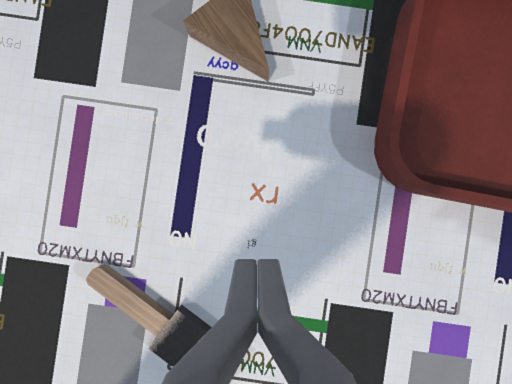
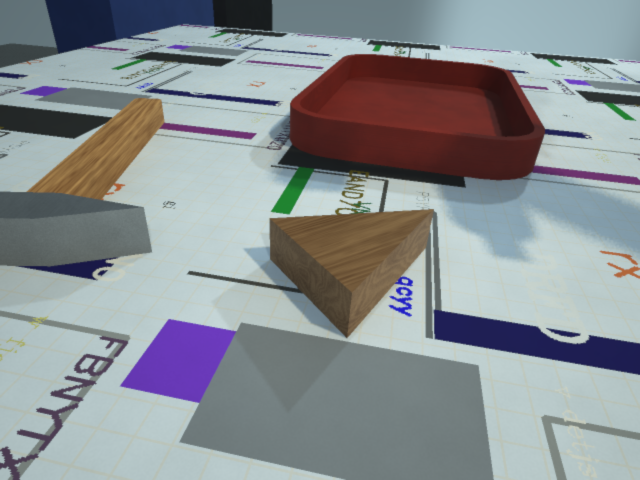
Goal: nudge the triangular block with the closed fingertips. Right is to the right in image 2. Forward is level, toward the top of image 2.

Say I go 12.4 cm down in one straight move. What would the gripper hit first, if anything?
Nothing
